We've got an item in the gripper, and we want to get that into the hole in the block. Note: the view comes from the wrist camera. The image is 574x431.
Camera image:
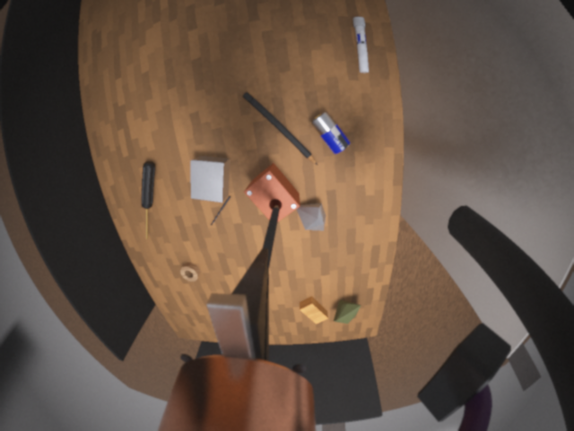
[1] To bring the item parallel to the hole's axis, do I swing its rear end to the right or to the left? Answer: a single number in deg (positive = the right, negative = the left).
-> 0
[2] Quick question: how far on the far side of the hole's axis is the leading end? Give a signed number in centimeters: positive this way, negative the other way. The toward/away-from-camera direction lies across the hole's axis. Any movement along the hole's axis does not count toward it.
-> -0.1
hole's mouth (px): (275, 204)
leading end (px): (277, 205)
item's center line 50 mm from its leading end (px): (272, 224)
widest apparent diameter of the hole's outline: 13 px
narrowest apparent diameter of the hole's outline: 12 px
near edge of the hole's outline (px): (277, 198)
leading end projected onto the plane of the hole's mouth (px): (277, 204)
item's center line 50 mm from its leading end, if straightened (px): (272, 224)
